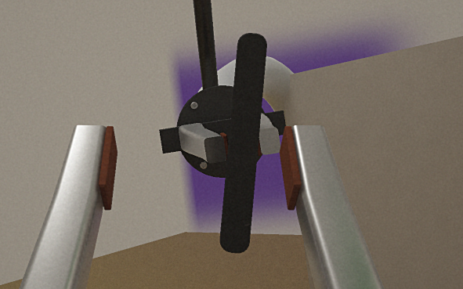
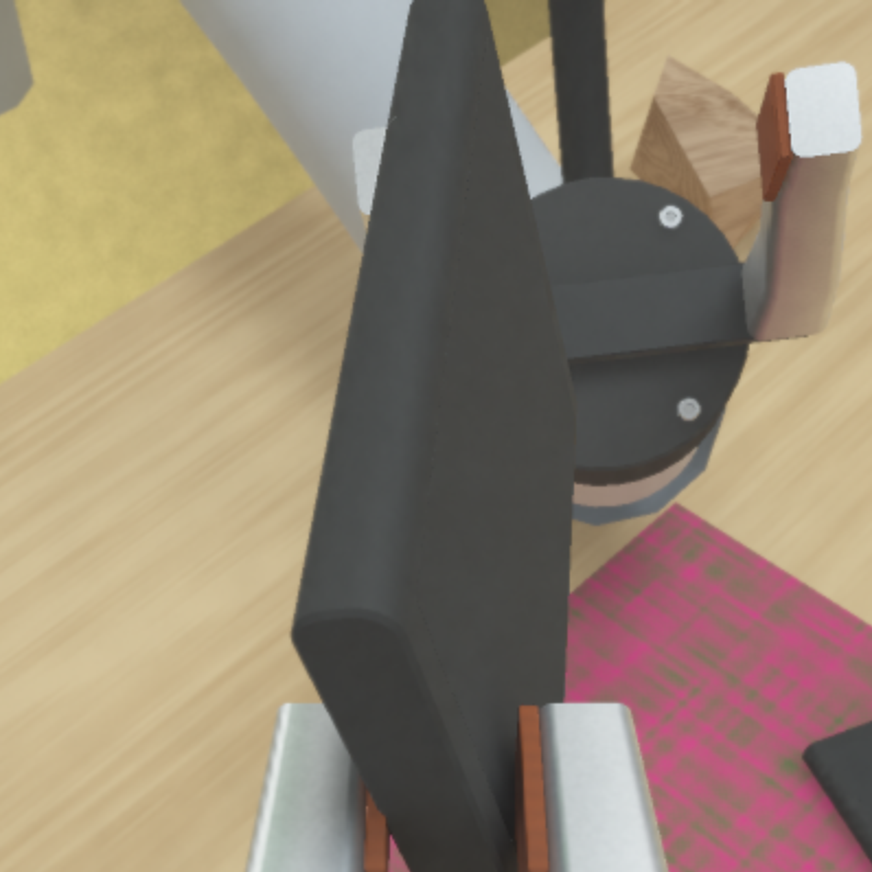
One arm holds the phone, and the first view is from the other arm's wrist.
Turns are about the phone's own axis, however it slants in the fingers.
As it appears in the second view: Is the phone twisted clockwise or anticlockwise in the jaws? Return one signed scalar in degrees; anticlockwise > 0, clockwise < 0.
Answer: 14
